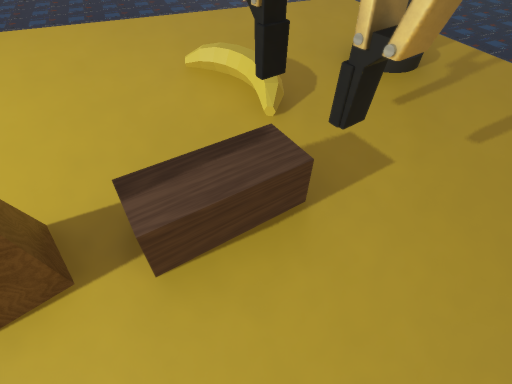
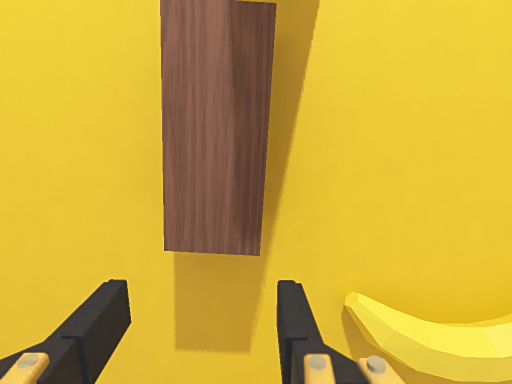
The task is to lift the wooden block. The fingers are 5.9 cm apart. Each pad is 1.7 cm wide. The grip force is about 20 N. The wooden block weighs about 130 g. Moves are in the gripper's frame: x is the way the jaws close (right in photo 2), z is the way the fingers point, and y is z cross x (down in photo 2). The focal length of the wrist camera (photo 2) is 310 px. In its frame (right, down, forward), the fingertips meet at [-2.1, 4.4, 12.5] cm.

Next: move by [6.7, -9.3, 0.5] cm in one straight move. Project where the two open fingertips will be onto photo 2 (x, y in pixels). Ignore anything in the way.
[305, 53] and [477, 54]

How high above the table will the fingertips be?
6.5 cm

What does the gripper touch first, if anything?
Nothing
